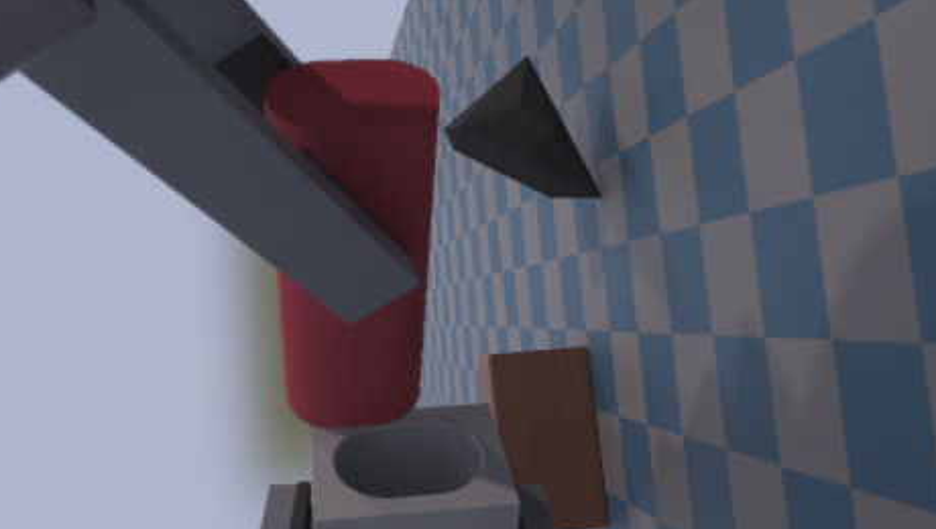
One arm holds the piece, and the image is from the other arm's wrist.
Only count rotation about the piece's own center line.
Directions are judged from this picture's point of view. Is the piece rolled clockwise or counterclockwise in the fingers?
Clockwise

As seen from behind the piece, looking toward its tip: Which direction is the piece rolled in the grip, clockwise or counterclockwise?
Clockwise

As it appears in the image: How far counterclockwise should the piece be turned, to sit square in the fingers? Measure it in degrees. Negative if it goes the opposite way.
+12.8
